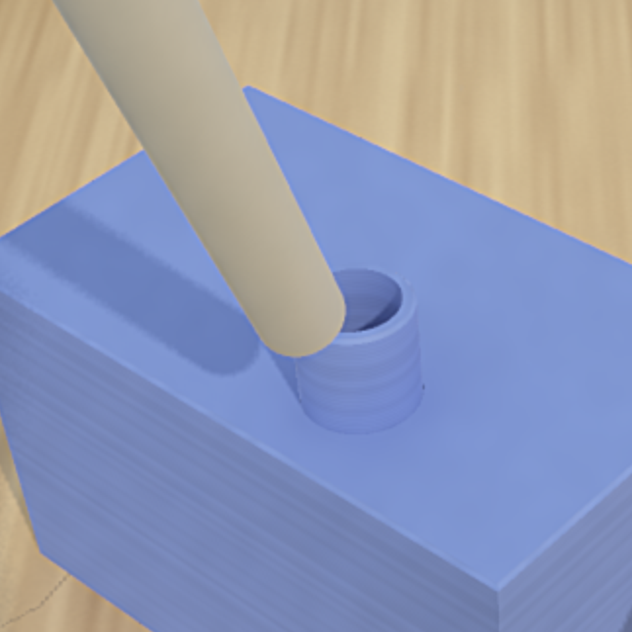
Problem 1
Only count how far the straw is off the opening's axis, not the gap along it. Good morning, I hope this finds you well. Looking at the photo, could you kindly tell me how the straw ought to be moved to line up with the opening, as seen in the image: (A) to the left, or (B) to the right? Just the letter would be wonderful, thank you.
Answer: B

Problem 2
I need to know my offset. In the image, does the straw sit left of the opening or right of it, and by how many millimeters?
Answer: Left of it, 4 mm

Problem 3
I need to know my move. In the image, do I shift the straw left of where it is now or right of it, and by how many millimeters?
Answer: Right of it, 4 mm

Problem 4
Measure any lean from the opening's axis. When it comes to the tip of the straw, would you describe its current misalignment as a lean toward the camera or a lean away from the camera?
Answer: Away

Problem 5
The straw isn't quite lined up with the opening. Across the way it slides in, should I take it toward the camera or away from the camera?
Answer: away

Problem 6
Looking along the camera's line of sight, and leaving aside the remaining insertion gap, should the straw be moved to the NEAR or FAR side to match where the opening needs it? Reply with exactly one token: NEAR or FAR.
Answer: FAR

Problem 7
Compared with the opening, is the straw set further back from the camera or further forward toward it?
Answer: Further forward

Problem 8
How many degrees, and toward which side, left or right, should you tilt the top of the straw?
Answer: 10 degrees, right
